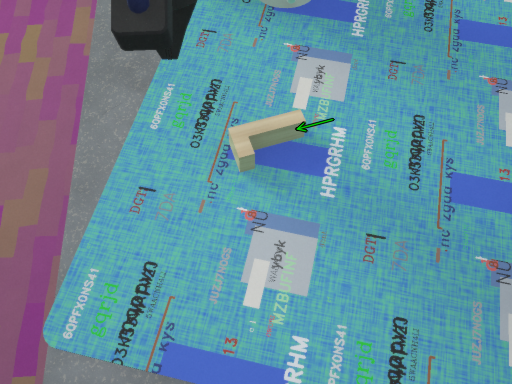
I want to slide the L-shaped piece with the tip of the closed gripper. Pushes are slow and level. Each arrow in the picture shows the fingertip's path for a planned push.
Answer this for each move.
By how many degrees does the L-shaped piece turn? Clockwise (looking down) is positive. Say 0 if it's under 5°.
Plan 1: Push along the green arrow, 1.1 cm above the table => 0
